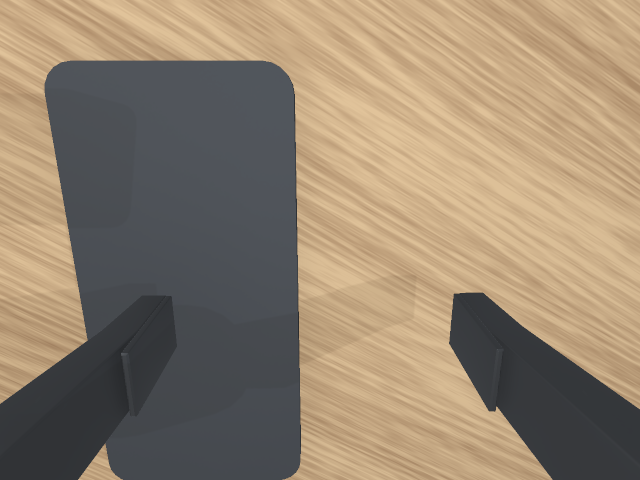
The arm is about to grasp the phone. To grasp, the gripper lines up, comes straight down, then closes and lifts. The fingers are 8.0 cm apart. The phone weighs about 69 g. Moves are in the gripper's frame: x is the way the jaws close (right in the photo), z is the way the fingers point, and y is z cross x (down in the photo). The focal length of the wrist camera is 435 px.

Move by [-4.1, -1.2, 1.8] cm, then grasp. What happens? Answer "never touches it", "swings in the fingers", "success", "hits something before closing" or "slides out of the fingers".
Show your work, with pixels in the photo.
Open fingertips: [59, 261] and [310, 260]
Their height above the table: 0.5 cm
Way in: clear.
The fingers overlap it by 0.3 cm from their tips.
Width at the pads: 6.8 cm
Once gripped, the pads press on it head-on.
Weight: about 69 g
Center of mass: [193, 296], 1.3 cm horizontally from the middle of where it's gripped
The pads can hold that.
Answer: success

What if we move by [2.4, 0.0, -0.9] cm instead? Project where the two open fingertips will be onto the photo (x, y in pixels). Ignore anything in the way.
[253, 335] and [548, 332]

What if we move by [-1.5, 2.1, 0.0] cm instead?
[129, 383] and [394, 380]
